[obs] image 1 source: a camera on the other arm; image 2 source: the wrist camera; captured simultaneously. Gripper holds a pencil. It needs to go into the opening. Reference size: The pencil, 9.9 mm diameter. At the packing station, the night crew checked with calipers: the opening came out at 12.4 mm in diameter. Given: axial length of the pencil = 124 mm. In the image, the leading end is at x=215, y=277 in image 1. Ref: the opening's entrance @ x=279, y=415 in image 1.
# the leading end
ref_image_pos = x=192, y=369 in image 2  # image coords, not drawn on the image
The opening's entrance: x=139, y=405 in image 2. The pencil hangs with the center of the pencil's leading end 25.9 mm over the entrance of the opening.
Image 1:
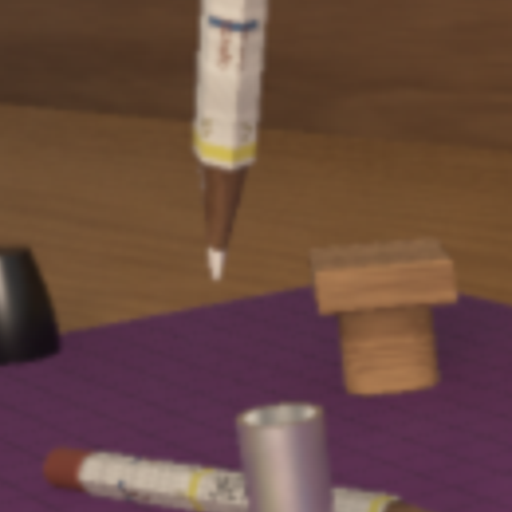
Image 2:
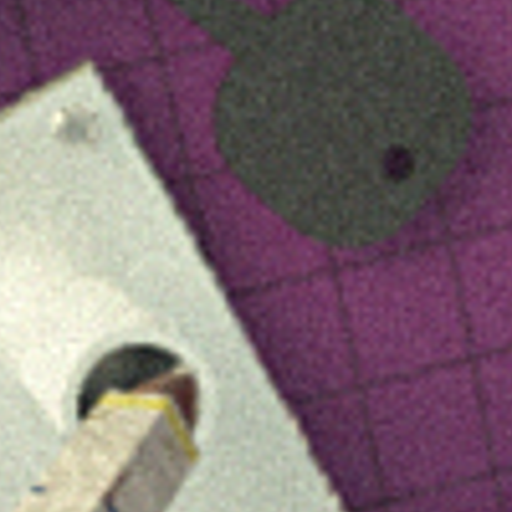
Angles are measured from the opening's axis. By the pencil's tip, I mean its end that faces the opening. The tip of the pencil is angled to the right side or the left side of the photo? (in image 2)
It is angled to the right side.
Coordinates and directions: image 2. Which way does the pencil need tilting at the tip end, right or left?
Left
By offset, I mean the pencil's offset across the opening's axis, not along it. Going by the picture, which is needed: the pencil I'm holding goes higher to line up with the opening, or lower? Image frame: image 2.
lower
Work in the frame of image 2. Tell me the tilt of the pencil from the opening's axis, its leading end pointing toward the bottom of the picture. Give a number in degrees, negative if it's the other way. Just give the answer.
-6.4
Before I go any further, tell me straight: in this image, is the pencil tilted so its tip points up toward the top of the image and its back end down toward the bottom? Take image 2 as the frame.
Yes
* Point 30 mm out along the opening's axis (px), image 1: x=257, y=248
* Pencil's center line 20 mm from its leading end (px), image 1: x=223, y=172
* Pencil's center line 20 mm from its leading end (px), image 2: x=146, y=436
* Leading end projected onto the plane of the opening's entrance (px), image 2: x=141, y=325
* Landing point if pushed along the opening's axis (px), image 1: x=236, y=422
